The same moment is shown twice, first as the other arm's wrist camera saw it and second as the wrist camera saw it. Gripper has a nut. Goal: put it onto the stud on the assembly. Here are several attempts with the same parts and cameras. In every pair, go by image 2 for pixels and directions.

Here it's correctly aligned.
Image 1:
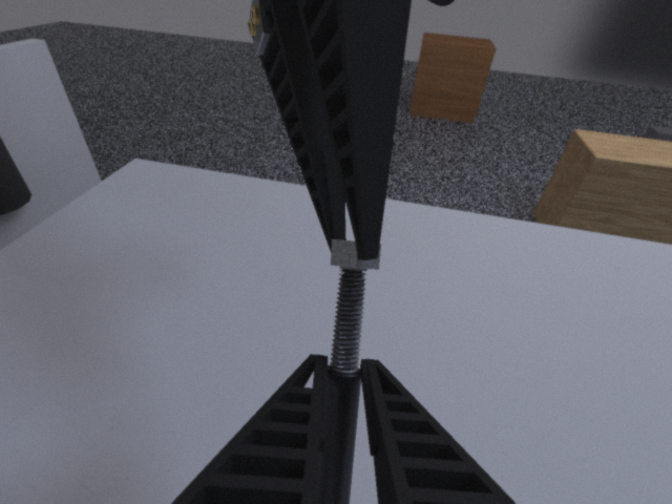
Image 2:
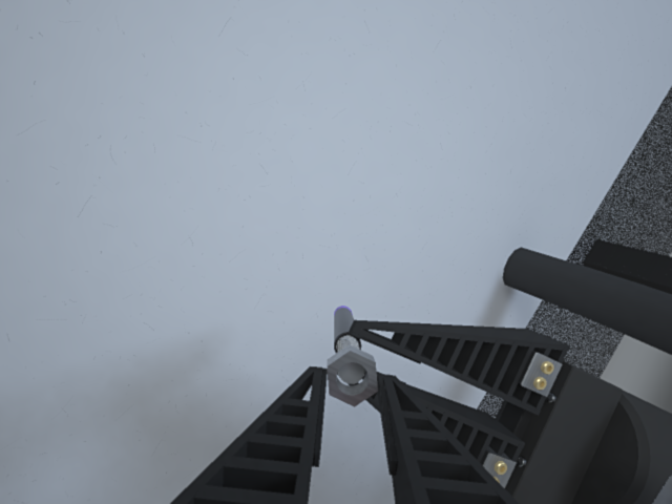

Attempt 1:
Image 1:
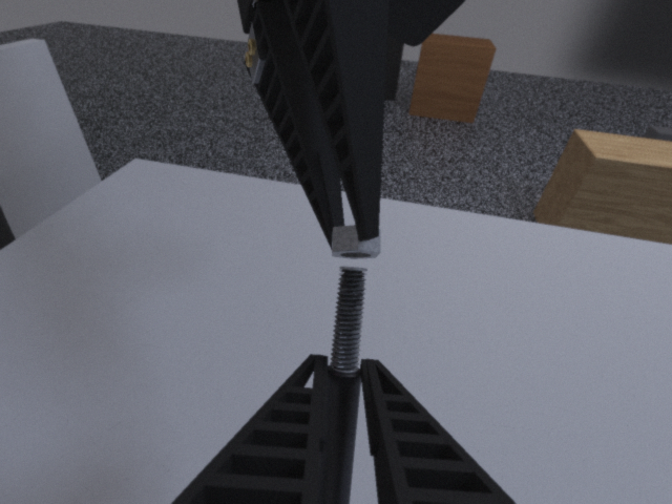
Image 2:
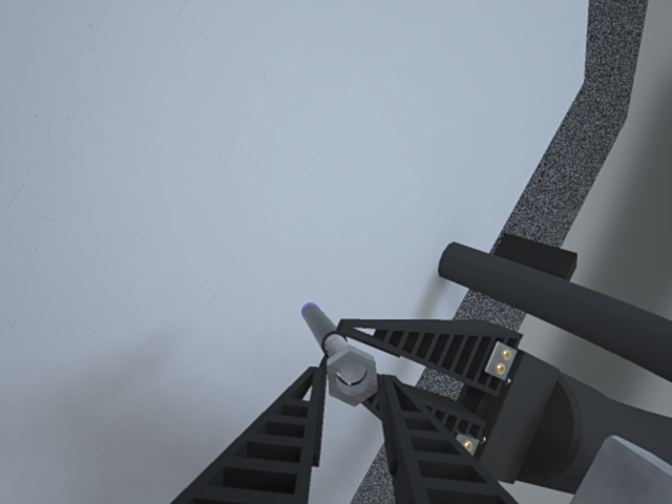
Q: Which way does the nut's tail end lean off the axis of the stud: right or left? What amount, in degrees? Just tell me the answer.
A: Left, 11°
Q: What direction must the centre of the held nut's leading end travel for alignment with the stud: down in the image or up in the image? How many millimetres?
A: Down, 1.2 mm
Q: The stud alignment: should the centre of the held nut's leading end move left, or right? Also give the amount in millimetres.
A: Right, 1.7 mm
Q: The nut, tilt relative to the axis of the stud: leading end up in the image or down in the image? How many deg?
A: Down, 1°
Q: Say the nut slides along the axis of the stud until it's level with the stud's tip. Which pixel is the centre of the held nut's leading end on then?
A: [348, 366]
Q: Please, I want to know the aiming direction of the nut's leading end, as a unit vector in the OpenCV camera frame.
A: [0.00, 0.02, 1.00]
